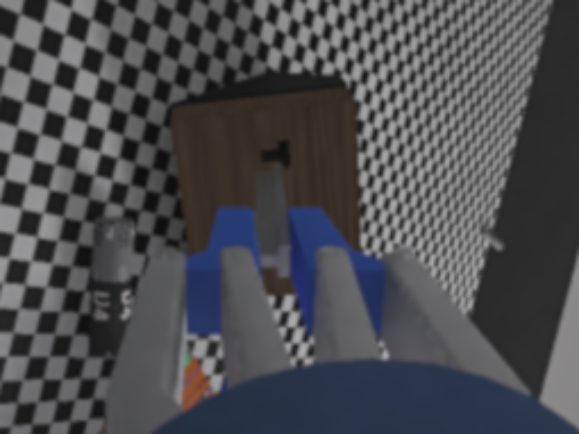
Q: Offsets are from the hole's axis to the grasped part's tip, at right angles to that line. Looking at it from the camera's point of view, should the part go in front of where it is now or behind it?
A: front
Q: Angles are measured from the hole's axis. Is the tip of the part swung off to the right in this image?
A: Yes.
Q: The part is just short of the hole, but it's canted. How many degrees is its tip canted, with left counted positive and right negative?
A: -3°
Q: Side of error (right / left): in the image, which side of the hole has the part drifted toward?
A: Left
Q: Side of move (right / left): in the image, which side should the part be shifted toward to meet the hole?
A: Right
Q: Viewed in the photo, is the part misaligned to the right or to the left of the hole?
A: Left
